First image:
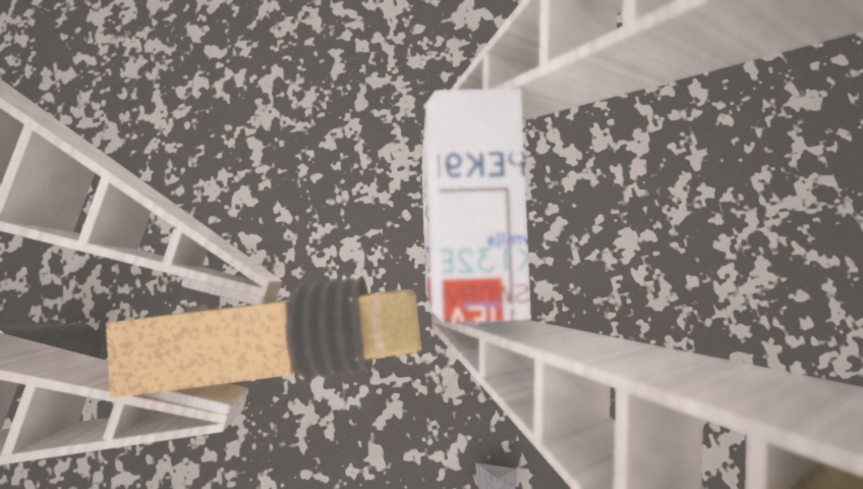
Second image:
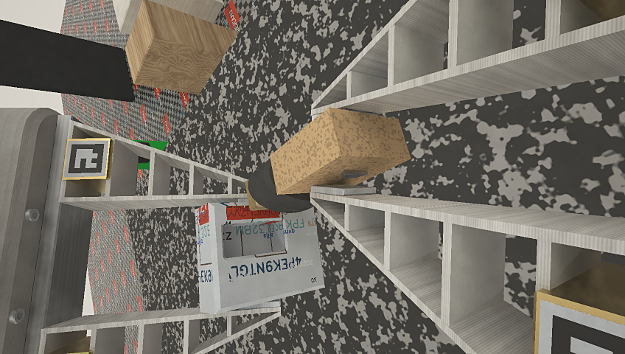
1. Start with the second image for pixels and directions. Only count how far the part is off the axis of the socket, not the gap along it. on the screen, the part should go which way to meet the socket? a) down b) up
a
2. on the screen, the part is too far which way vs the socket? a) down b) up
b
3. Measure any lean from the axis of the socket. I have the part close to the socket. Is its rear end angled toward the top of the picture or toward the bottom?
Top
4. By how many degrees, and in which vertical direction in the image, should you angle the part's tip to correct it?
5° up
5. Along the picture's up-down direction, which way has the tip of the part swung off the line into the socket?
Downward
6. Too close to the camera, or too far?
Too far.
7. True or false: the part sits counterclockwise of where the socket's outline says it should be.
True.
